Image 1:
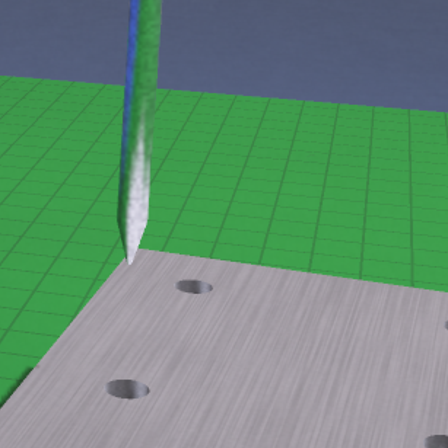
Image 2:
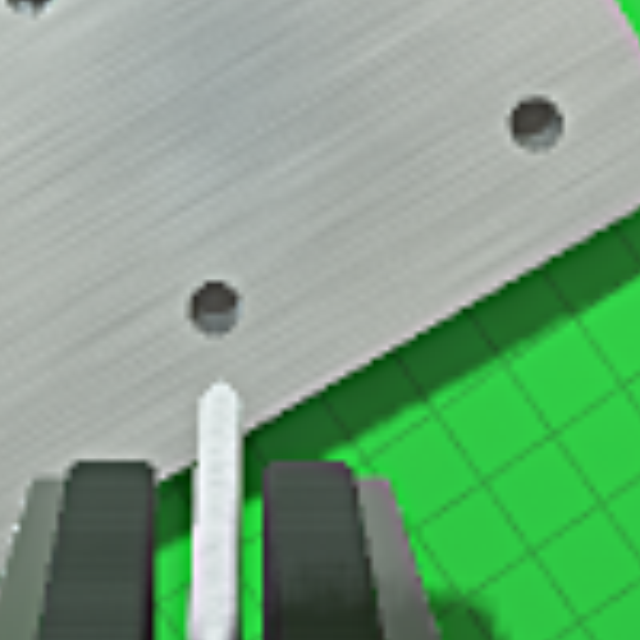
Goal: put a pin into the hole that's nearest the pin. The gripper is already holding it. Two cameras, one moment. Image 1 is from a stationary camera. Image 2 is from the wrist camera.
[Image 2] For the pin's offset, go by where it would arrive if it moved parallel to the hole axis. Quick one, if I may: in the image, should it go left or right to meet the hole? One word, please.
left
